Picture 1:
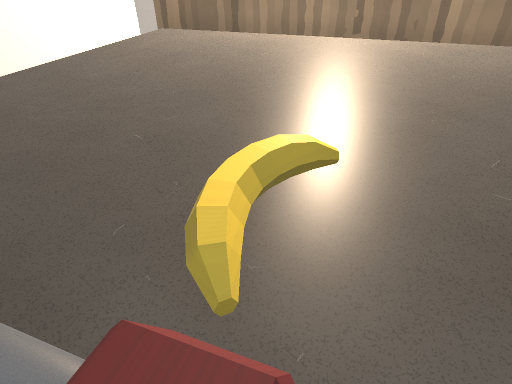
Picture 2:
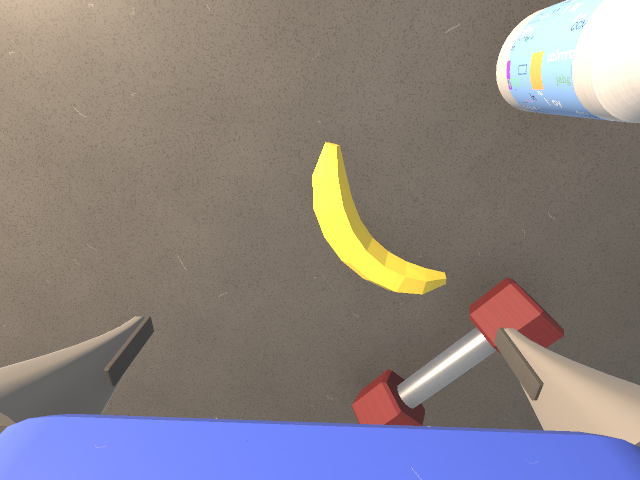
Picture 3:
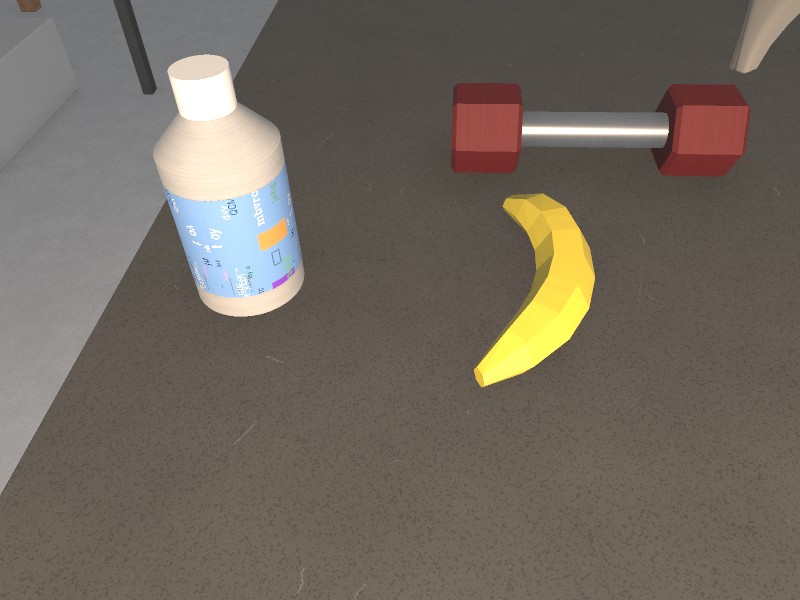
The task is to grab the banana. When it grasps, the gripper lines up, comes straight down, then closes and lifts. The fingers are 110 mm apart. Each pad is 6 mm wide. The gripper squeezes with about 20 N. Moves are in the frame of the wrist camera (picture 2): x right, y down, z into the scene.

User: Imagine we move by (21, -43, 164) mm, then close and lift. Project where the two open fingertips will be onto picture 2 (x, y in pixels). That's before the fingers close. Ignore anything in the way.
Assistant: (279, 220) and (414, 224)

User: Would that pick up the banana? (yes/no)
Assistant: yes

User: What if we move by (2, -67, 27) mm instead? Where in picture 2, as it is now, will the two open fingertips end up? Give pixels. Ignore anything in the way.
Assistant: (193, 142) and (465, 149)

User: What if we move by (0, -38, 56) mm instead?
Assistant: (209, 217) and (435, 224)

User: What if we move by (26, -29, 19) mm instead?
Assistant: (245, 234) and (537, 242)

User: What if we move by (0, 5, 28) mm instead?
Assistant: (187, 318) and (459, 327)
